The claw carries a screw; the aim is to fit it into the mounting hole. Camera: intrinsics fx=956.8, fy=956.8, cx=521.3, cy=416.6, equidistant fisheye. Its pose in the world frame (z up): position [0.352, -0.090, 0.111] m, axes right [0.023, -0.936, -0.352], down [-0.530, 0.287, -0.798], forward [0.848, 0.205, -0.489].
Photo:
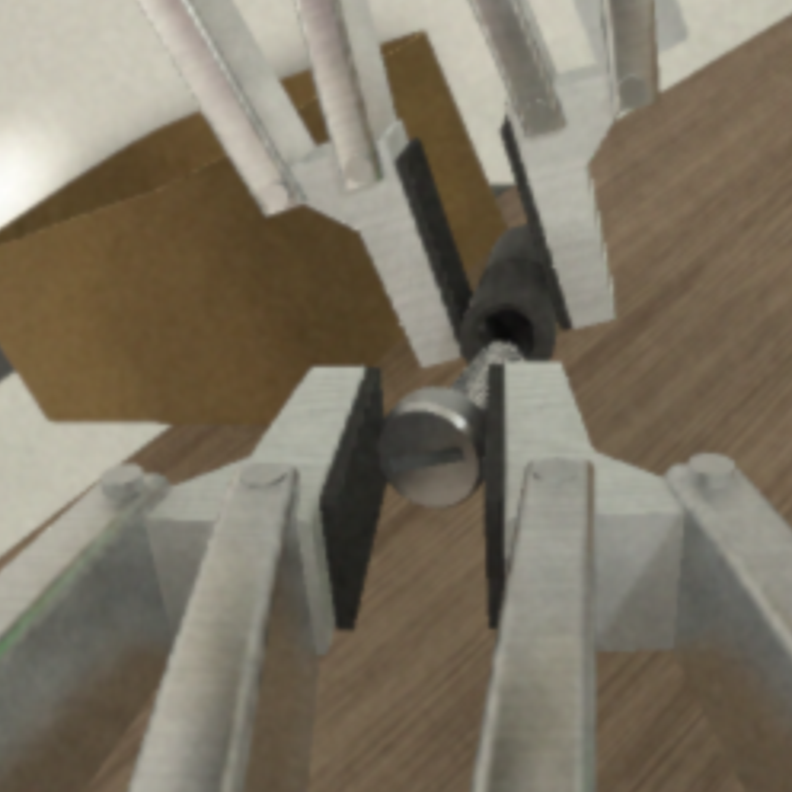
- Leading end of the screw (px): [503, 364]
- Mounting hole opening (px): [507, 339]
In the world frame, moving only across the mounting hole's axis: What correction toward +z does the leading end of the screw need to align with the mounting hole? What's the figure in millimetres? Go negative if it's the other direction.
1.7
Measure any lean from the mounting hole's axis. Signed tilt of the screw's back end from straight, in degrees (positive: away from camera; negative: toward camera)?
+3°
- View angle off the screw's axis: 27°
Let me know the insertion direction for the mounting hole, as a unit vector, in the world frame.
[0.99, 0.00, -0.15]
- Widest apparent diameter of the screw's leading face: 48 px
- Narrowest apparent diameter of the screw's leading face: 43 px
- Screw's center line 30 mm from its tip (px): [439, 444]
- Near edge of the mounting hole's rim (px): [514, 313]
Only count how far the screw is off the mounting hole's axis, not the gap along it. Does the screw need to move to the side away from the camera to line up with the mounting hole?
No
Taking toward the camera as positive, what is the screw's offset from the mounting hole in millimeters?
-1.7 mm
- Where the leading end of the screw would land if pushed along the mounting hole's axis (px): [506, 349]
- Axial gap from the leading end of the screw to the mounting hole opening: 6.8 mm
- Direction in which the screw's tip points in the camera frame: [0.26, -0.40, 0.88]
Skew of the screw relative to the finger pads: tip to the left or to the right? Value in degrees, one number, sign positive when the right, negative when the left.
16
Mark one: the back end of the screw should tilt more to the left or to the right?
right
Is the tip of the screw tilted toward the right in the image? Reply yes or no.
yes
